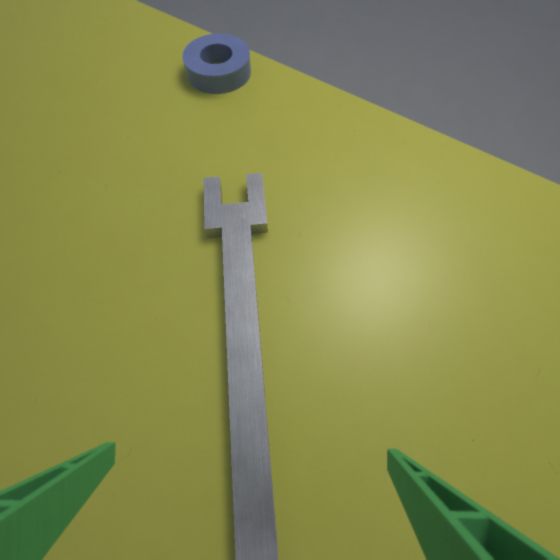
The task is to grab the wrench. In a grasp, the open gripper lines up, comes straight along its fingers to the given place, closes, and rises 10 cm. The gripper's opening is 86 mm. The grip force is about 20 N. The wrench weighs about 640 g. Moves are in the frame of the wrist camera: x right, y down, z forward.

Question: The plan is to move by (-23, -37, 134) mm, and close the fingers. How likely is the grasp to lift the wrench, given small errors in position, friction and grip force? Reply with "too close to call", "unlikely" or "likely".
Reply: likely

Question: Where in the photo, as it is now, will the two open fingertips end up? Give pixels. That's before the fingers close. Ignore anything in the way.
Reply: (172, 305) and (295, 307)

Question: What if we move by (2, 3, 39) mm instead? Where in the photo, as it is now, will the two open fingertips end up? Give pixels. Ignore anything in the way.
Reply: (162, 415) and (363, 419)

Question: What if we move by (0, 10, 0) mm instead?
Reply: (115, 483) and (387, 490)

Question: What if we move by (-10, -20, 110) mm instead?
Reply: (181, 335) and (318, 337)
